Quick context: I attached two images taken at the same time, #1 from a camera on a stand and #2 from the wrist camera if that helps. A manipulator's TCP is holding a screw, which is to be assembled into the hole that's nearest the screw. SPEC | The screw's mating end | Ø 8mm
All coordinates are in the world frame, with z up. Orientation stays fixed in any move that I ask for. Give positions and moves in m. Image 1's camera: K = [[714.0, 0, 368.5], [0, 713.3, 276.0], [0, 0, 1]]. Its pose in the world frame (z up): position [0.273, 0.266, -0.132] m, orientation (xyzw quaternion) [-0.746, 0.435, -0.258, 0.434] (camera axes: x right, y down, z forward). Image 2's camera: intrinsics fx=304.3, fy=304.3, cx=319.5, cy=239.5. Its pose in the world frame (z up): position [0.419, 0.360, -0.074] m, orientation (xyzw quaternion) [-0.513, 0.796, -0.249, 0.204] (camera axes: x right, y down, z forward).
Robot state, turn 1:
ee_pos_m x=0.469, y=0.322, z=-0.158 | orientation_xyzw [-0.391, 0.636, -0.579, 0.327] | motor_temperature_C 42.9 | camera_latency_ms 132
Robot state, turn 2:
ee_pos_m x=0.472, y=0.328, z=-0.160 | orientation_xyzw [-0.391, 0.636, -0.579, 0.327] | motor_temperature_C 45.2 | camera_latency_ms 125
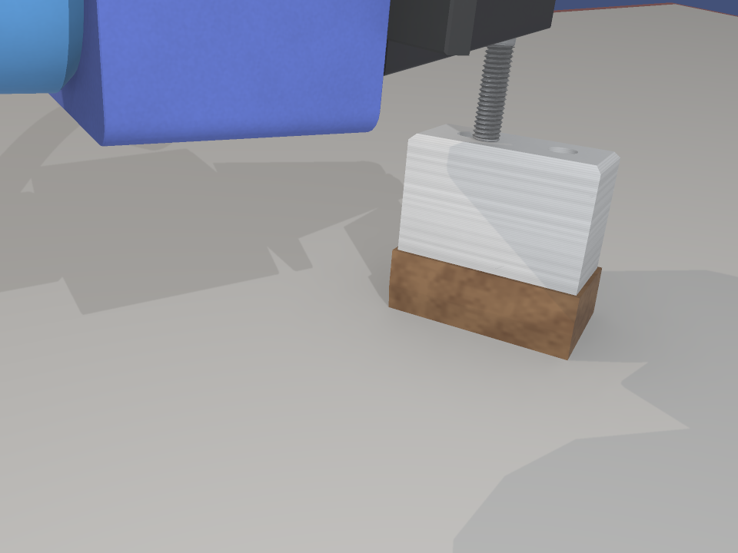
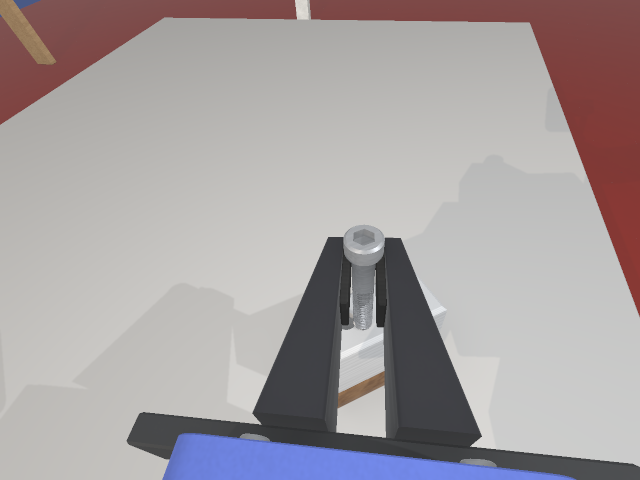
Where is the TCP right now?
x=0.472, y=0.328, z=-0.160
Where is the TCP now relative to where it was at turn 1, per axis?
x=0.003, y=0.006, z=-0.002
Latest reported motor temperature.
45.2 C
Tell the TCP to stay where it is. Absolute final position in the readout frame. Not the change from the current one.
x=0.472, y=0.328, z=-0.160
